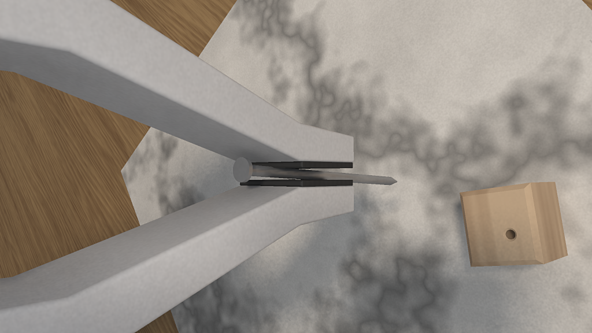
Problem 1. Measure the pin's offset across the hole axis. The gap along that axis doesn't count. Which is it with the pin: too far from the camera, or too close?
Too far from the camera, 26.3 mm.

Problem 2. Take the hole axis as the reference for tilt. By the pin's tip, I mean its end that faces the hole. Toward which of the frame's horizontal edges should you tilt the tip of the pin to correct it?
Toward the top edge

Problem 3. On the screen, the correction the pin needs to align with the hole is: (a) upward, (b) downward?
(b) downward

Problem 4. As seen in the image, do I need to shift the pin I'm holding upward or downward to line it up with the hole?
downward
